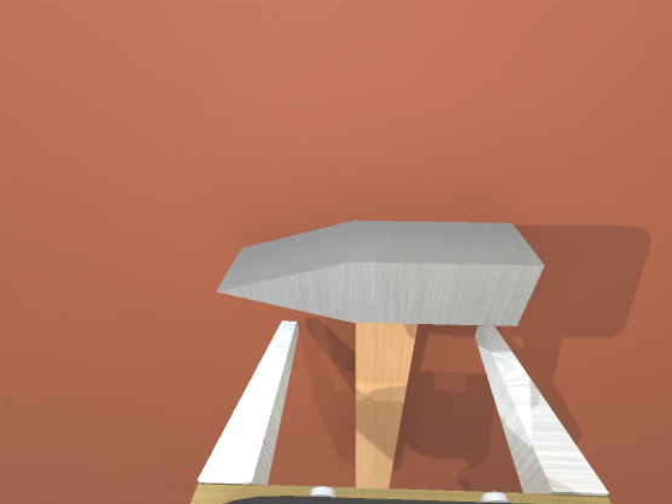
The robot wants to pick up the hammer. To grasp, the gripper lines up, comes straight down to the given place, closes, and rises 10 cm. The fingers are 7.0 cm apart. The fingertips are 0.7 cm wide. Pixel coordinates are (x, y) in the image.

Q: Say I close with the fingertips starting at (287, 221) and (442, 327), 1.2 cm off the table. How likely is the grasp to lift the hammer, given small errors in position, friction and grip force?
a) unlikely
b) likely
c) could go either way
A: c
